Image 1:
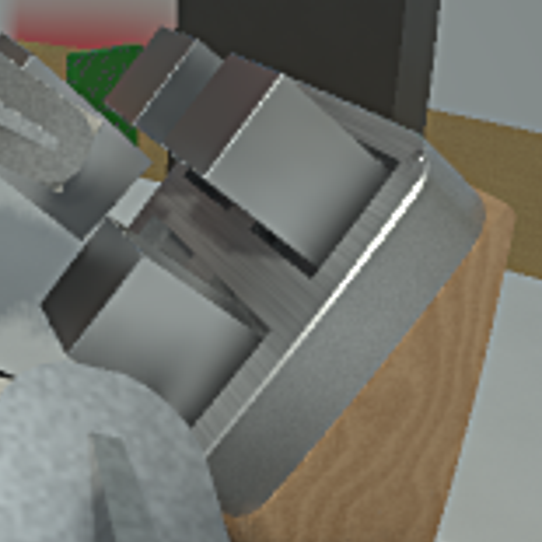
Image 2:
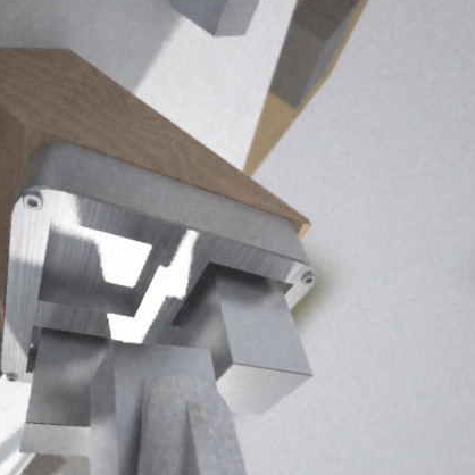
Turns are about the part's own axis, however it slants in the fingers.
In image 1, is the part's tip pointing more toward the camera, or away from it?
Away
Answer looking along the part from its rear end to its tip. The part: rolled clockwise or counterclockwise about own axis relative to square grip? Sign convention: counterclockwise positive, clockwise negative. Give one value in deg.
1
